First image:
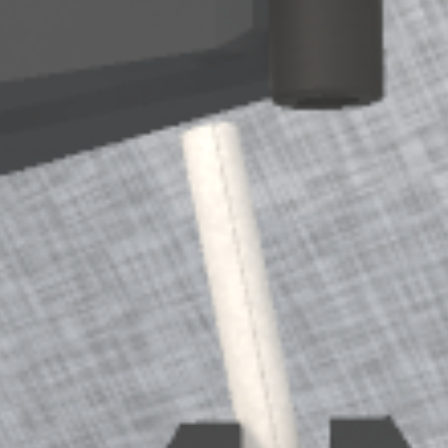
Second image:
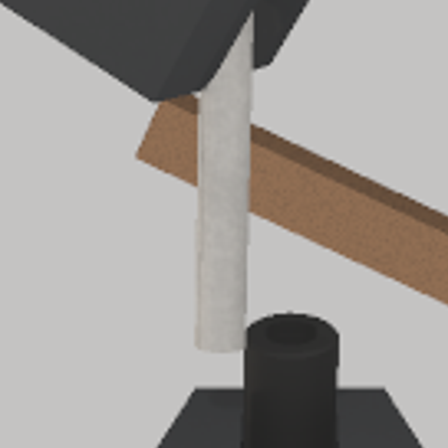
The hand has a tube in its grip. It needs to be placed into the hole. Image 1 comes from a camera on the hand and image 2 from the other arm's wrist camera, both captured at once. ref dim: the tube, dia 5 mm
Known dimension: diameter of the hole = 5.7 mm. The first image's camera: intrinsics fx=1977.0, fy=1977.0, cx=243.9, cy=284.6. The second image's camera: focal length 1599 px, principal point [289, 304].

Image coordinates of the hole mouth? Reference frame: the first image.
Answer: [327, 101]
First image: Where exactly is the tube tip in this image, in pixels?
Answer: [208, 131]
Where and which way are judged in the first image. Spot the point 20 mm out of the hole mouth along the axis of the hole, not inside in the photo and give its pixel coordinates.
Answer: [336, 332]
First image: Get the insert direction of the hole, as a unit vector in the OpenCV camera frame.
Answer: [-0.03, -1.00, 0.07]
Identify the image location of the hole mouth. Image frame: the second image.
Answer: [291, 332]
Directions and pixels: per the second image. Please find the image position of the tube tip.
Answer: [220, 345]
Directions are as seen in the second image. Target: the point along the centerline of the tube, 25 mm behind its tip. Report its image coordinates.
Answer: [225, 94]
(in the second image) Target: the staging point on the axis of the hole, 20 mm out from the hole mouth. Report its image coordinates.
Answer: [292, 152]
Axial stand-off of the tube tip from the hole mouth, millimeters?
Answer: 2 mm
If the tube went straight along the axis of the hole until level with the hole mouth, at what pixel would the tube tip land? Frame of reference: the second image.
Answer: [220, 366]
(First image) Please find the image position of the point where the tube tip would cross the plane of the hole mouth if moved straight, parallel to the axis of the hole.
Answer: [207, 104]
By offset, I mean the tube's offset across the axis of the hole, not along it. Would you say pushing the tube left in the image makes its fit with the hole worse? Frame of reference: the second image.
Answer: Yes
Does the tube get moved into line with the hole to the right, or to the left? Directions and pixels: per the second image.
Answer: right
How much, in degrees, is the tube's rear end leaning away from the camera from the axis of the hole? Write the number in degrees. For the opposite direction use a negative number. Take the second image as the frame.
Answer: +10.6
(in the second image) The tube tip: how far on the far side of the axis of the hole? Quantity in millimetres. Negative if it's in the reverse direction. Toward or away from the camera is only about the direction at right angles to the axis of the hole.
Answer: -8
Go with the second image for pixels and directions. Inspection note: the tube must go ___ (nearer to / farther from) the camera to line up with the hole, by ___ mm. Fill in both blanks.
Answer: Farther from, 8 mm
